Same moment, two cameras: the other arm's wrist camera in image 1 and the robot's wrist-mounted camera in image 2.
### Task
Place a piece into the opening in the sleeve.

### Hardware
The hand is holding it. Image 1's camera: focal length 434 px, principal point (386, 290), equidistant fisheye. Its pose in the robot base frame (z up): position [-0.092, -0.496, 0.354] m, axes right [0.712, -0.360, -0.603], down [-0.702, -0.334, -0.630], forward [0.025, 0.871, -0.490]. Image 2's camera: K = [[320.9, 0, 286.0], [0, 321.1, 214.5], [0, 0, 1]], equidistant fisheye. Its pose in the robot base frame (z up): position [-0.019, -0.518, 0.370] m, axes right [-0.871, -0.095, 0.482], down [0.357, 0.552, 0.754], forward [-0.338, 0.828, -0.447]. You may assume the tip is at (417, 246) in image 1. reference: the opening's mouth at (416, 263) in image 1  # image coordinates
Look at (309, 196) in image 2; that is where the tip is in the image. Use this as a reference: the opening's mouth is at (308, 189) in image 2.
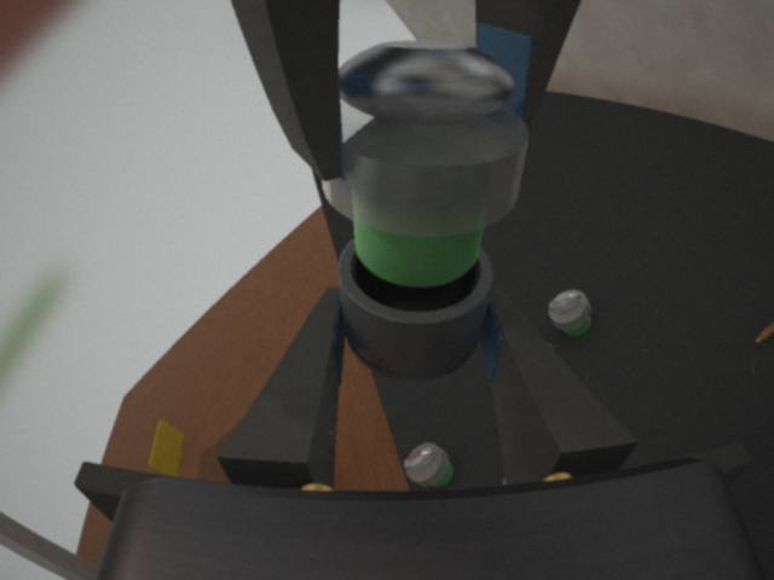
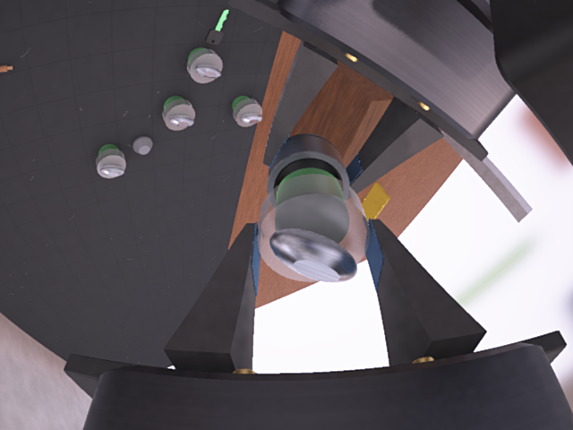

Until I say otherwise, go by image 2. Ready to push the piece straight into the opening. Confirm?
Yes. It's lined up and straight, so slide it straight in.
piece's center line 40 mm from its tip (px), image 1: (425, 75)
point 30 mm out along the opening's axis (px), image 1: (421, 149)
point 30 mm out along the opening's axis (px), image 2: (313, 230)
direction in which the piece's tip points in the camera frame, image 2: [0.00, -0.57, 0.82]
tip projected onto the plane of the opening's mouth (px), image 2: (308, 189)
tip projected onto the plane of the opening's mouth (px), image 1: (416, 263)
